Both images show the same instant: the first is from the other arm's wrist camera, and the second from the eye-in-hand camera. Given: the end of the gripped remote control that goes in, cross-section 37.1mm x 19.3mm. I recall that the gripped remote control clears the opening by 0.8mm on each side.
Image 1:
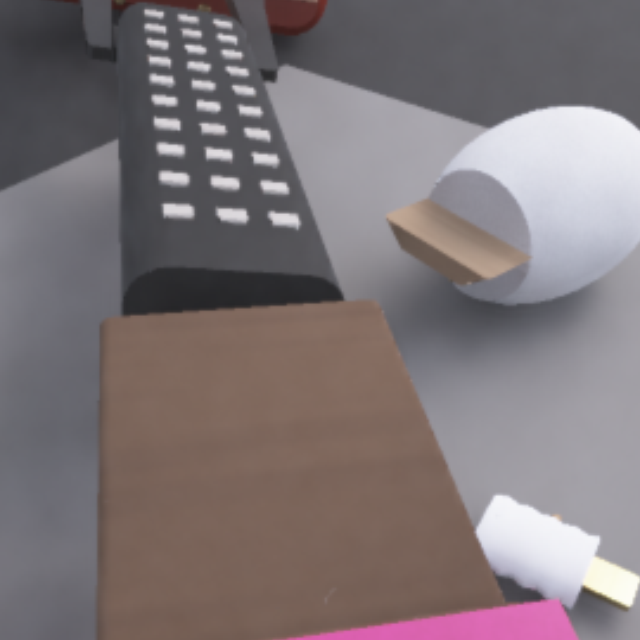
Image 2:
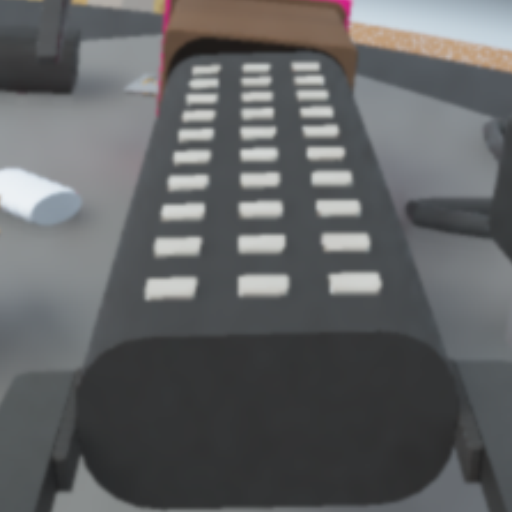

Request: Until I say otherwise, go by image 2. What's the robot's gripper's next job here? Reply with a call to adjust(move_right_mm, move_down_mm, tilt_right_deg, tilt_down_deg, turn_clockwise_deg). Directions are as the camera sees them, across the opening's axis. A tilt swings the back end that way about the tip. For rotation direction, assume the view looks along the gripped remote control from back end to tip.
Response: adjust(0.0, 0.4, 0, 0, 8)
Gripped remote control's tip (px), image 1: (236, 320)
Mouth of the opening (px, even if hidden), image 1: (245, 367)
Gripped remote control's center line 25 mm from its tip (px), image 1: (221, 242)
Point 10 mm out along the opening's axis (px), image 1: (237, 329)
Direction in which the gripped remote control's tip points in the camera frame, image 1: [0.20, 0.69, -0.70]
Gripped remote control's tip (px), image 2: (257, 99)
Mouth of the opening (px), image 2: (256, 89)
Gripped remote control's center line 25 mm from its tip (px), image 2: (258, 130)
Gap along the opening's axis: 1.2 cm
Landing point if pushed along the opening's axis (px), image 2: (256, 87)
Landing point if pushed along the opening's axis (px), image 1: (245, 365)

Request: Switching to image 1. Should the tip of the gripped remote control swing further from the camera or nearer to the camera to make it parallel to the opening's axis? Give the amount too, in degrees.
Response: 0°
